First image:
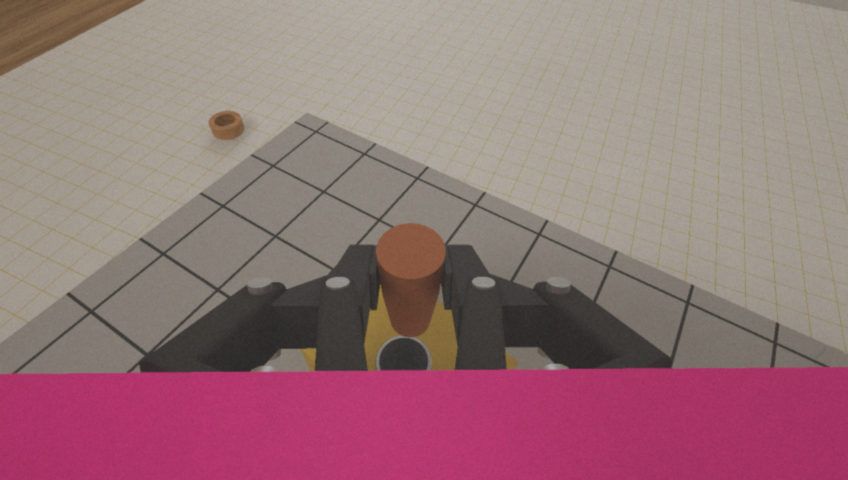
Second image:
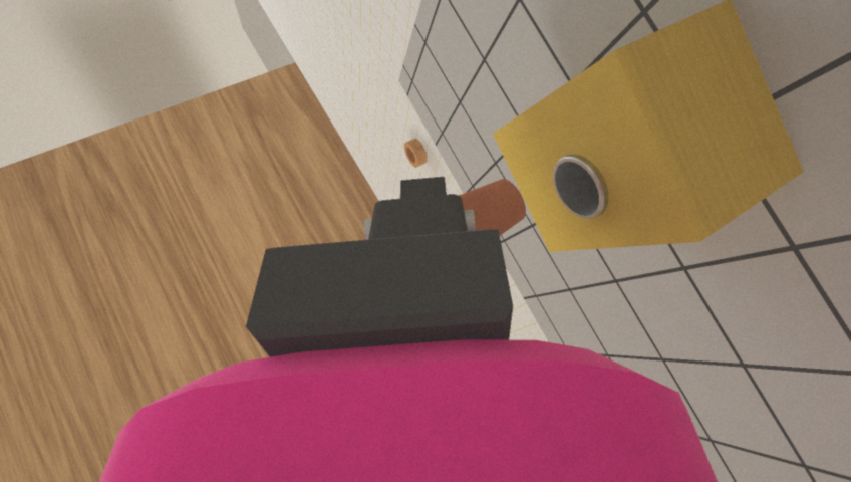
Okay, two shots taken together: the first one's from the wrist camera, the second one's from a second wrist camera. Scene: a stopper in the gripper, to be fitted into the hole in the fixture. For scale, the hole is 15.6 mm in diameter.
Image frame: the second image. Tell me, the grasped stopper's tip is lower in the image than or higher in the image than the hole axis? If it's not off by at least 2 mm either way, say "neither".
Higher

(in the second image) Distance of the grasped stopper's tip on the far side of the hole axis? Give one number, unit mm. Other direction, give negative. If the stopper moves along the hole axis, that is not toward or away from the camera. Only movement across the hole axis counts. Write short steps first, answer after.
The second image: tip at (510, 199), hole at (576, 189)
The first image: tip at (410, 318), hole at (403, 360)
Let g be the gap along the axis, d the offset away from the second image's camera, and s the offset downward in the second image
s ≈ -5.6 mm
In the second image it looks 14.9 mm out along the axis: 0.81 g + 0.59 d + 0.02 s = 14.9
In the first image it looks 2.3 mm across the axis (right is positive): -0.8 d - 0.6 s = 2.3
Solving: g = 17.6 mm, d = 1.3 mm
Answer: +1.3

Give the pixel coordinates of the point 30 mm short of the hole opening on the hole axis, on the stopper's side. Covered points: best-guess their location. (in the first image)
(402, 315)

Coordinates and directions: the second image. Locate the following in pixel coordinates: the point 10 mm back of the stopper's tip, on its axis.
(478, 216)

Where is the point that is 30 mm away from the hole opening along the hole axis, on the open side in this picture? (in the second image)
(484, 240)

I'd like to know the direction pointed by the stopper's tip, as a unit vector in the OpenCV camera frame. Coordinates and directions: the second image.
[0.84, -0.45, 0.29]

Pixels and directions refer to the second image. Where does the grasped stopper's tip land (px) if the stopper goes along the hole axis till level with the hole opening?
(562, 172)

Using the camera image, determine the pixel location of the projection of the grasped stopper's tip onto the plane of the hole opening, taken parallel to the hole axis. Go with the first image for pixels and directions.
(410, 344)

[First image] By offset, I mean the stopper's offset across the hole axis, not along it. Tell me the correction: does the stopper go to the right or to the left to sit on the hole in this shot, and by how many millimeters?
To the left, 2.2 millimeters
